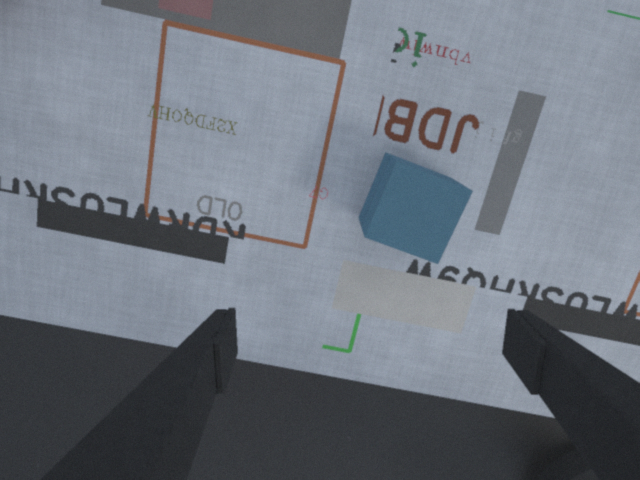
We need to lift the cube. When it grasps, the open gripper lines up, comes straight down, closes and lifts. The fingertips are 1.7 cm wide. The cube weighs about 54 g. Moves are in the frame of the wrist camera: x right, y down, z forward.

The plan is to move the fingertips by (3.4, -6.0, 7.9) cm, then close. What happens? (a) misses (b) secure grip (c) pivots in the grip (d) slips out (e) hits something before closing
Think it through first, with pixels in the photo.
Open fingertips: (331, 183) and (509, 183)
Their height above the table: 1.9 cm
Way in: clear.
The fingers overlap it by 2.0 cm from their tips.
Width at the pads: 4.4 cm
Once gripped, the pads press on it about 10° from head-on.
Weight: about 54 g
Center of mass: (410, 205), 1.2 cm horizontally from the middle of where it's gripped
The pads can hold that.
Answer: b

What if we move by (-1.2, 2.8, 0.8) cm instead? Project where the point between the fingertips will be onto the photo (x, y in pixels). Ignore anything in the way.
(335, 403)

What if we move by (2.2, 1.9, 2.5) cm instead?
(419, 365)

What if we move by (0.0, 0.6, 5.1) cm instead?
(358, 321)

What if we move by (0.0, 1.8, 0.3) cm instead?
(369, 381)
